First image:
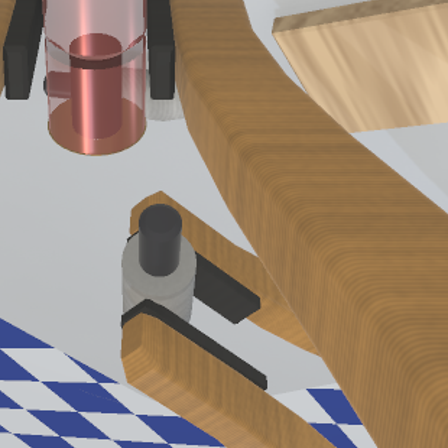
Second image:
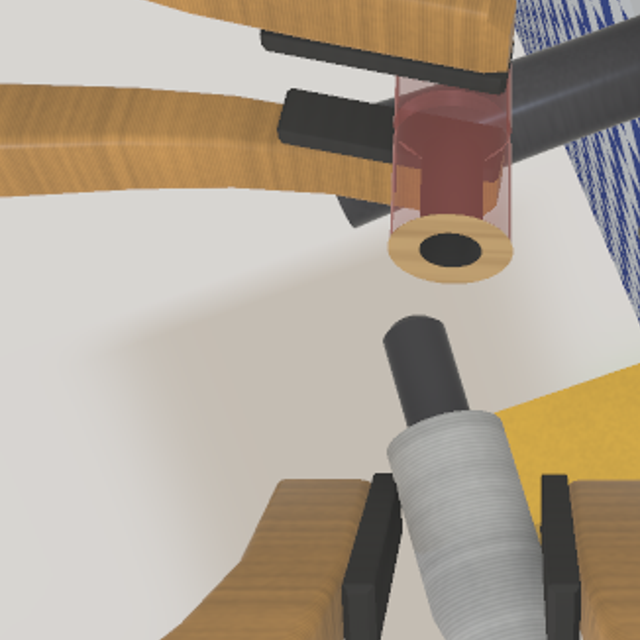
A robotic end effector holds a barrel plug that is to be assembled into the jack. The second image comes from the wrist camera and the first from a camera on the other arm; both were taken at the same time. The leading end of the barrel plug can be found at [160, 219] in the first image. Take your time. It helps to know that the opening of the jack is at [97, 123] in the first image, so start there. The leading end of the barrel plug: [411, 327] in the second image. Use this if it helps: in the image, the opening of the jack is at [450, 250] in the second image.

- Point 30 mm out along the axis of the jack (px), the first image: [100, 293]
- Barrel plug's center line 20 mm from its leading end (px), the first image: [157, 290]
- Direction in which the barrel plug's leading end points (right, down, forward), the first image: [-0.01, -0.66, -0.75]
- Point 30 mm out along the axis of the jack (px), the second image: [445, 546]
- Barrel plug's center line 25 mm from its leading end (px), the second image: [490, 593]
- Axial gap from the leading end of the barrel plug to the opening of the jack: 12.7 mm
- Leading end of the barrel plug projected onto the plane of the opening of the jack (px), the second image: [415, 200]
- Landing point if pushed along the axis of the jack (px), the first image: [162, 140]

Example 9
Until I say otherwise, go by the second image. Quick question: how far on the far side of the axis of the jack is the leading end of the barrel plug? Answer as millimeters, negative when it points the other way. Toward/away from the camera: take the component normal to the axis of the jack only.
-7.8

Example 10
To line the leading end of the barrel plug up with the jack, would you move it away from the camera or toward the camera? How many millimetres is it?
Away, 7.8 mm

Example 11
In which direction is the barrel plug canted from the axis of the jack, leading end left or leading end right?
Left
